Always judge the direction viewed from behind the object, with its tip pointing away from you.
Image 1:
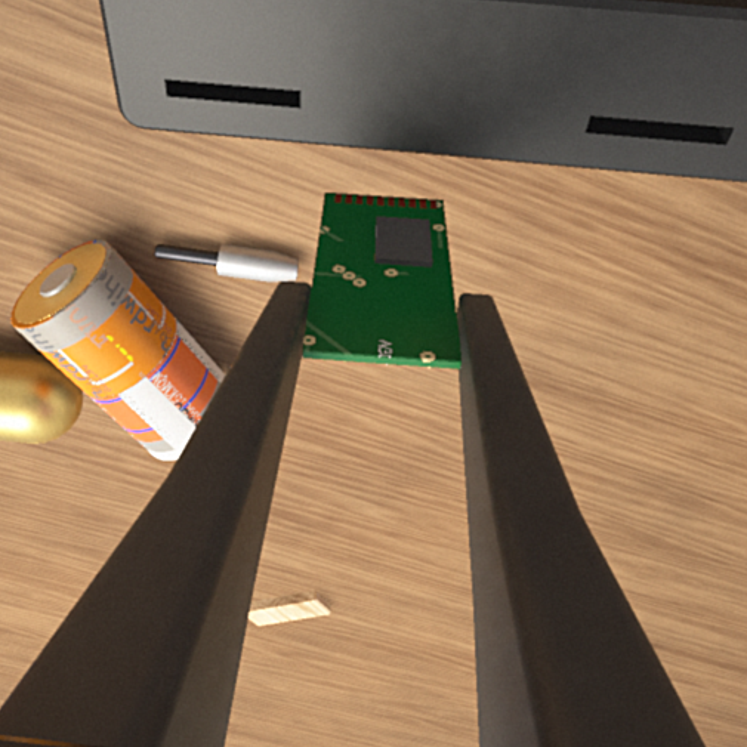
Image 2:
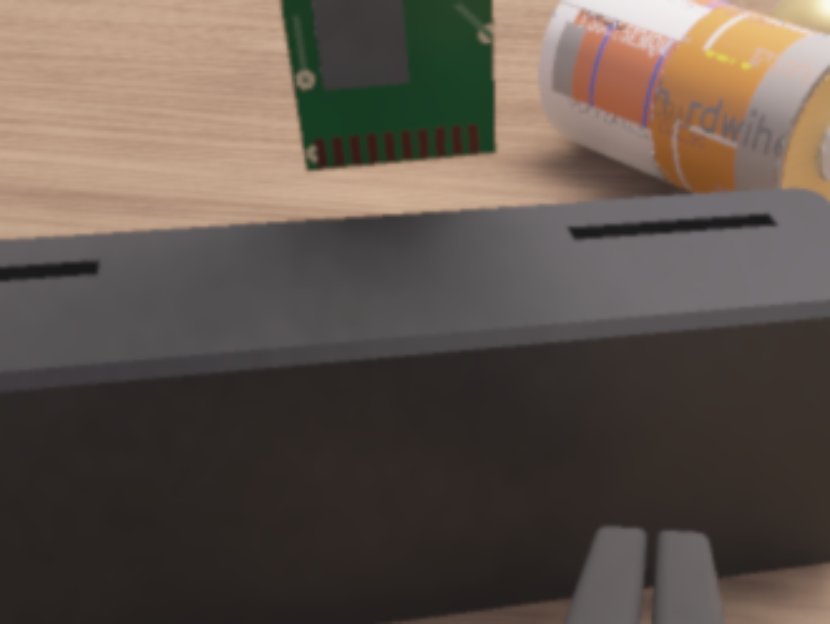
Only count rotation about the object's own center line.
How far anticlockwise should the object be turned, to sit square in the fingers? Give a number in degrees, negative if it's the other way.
+2
